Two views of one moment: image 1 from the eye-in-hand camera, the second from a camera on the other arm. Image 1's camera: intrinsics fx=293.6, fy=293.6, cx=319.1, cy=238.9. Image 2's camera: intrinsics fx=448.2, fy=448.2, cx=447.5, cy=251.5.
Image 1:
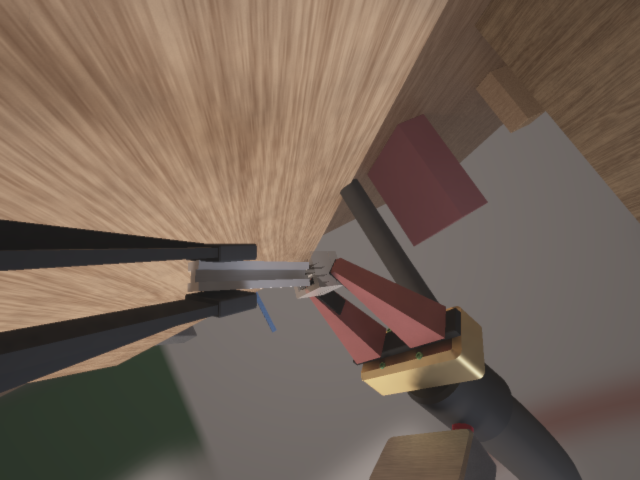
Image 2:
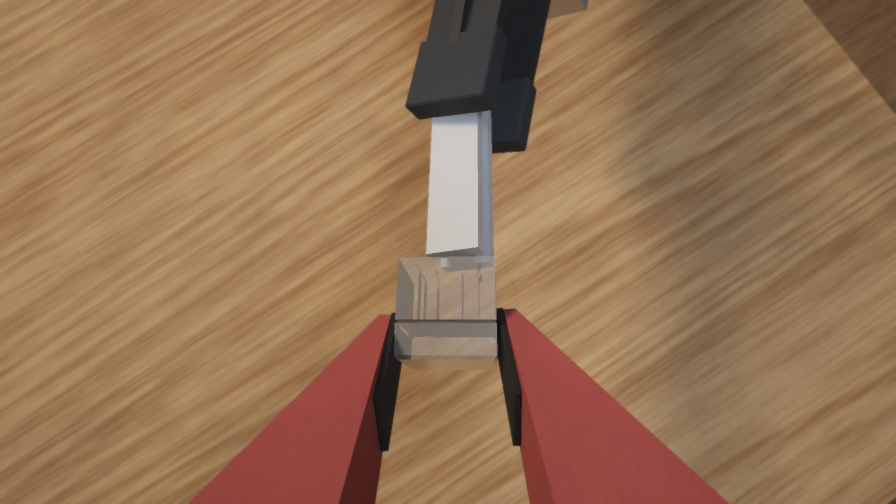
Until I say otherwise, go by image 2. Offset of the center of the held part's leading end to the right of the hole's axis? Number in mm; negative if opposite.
+2.7
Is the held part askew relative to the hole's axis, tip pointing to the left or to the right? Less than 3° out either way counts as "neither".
neither
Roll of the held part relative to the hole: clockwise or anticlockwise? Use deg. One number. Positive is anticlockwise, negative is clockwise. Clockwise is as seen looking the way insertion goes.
-16
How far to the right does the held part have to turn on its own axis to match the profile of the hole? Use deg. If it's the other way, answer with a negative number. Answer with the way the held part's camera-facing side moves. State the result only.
+16
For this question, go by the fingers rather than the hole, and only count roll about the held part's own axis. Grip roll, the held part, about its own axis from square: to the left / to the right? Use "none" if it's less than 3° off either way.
Right
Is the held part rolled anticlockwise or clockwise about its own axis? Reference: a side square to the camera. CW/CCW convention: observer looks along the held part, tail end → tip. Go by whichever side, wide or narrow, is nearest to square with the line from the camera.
Clockwise
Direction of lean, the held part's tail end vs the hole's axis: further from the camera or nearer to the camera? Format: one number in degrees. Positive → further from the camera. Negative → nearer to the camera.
+3
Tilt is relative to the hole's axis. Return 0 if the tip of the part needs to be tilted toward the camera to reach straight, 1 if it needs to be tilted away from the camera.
1
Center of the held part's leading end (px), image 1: (301, 274)
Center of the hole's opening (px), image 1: (303, 275)
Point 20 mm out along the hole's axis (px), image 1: (277, 277)
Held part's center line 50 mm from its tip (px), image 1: (227, 275)
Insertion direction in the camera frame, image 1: [0.72, 0.02, 0.69]
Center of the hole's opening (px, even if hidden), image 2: (450, 271)
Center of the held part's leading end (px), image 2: (461, 260)
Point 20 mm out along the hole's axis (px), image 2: (451, 205)
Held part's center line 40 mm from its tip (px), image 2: (462, 140)
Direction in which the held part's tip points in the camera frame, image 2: [-0.02, 0.92, -0.40]
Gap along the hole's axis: 3.1 mm
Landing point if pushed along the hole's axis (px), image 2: (461, 271)
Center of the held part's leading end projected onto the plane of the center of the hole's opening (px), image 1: (305, 274)
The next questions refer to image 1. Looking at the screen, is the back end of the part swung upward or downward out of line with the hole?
upward
